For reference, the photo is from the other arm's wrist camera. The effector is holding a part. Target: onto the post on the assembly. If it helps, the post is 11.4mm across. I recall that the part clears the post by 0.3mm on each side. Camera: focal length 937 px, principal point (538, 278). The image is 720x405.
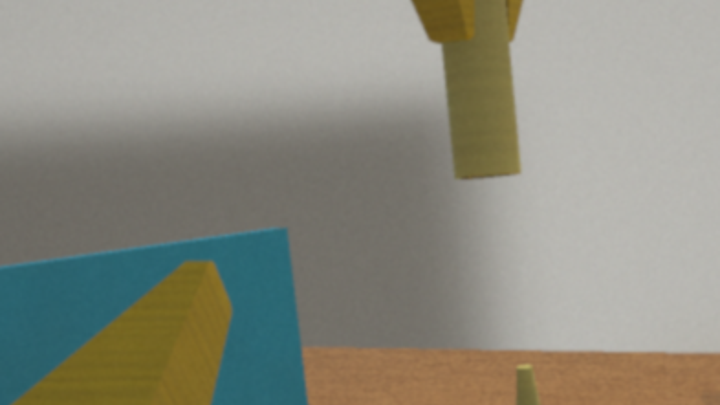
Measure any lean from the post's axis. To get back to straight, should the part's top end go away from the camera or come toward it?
Toward
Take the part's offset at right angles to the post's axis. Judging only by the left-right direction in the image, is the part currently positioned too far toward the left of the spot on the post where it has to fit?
Yes
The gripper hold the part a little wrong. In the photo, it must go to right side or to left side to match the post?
Right side
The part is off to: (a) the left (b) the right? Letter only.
a
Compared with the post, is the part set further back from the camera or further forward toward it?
Further forward
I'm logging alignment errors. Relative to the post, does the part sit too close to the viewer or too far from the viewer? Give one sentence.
It sits too close to the viewer.
